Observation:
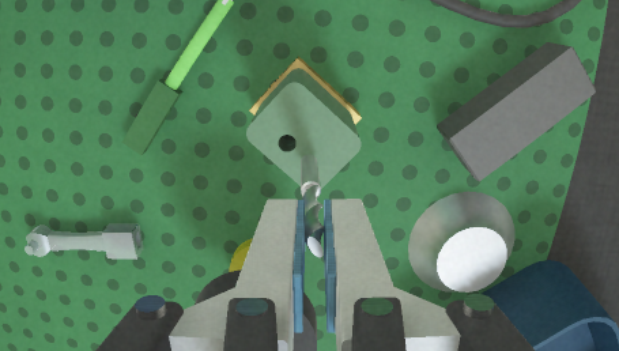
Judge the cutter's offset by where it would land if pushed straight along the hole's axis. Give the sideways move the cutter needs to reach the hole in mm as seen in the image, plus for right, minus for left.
-7.7 mm
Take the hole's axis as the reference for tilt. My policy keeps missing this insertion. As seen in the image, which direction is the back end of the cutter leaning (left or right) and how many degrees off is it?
Right, 2 degrees
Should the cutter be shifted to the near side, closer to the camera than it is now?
Yes
